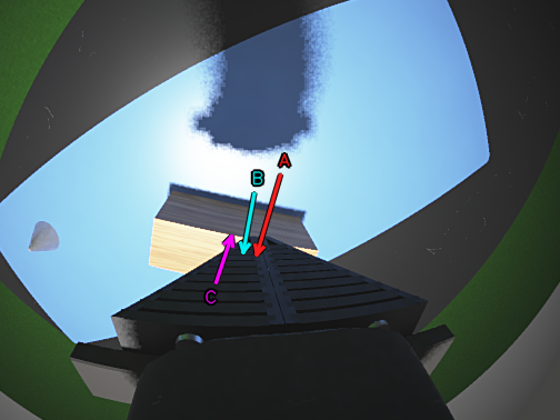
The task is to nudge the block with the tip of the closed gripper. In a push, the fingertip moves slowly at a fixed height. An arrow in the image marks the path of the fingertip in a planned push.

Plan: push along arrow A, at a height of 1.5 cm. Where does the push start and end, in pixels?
From (280, 175) to (256, 254)

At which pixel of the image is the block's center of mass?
(232, 240)

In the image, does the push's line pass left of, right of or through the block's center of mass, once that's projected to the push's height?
Right of it

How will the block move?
It slides, and turns clockwise by about 40° (seen from above).
